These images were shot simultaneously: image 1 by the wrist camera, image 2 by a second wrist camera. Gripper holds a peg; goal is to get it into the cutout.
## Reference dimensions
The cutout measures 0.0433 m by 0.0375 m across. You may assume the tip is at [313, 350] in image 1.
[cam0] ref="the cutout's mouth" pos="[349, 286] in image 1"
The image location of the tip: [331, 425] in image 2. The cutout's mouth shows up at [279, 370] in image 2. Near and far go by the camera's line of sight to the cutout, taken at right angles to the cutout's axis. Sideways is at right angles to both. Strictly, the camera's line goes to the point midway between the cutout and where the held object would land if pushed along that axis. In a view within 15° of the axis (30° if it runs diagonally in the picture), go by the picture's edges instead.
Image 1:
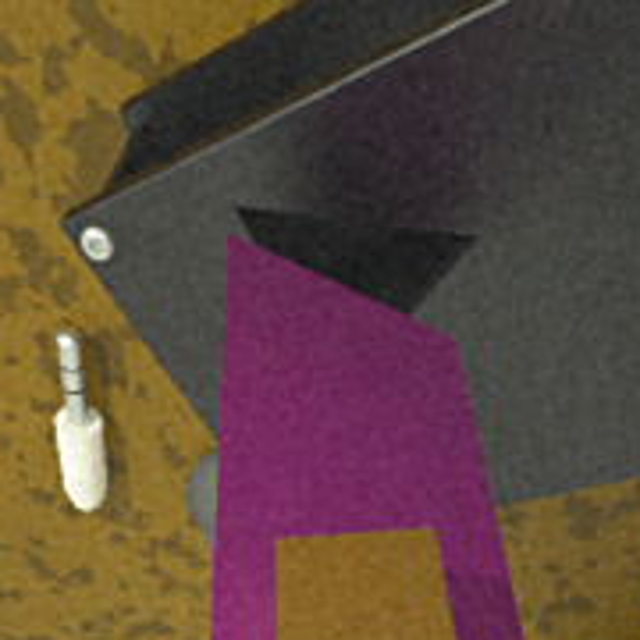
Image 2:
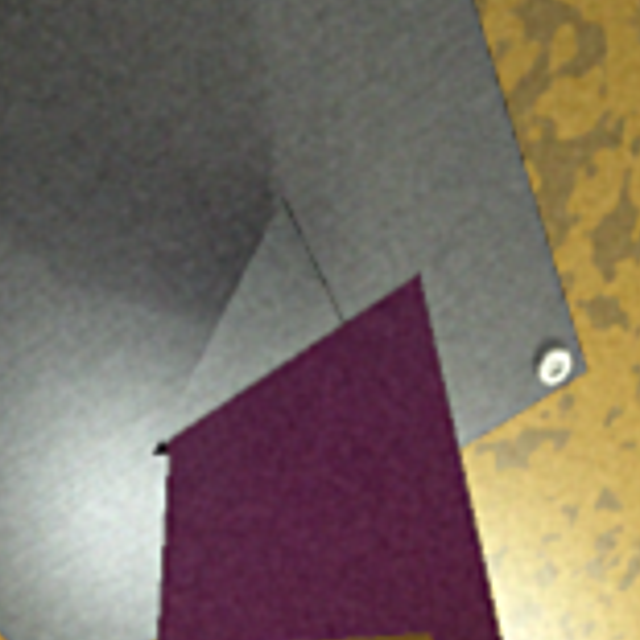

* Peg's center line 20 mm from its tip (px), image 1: [318, 420]
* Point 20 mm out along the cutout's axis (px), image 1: [332, 357]
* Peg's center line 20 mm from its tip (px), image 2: [339, 506]
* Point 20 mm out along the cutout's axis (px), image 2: [309, 426]
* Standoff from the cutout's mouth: 19.4 mm
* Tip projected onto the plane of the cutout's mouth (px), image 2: [299, 371]
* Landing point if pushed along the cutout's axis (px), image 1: [331, 281]
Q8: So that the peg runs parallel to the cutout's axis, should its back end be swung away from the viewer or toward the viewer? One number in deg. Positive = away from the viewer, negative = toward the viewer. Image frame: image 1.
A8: 8
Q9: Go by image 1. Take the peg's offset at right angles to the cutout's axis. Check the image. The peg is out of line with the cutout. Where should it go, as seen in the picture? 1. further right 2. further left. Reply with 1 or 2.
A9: 1
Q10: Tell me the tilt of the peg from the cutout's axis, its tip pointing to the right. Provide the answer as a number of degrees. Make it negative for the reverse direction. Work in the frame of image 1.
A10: -10
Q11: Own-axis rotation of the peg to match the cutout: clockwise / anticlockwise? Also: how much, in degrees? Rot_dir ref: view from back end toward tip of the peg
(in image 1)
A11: 24 deg anticlockwise
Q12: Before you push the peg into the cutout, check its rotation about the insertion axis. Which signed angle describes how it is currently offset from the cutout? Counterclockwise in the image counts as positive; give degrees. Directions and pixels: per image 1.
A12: -24°
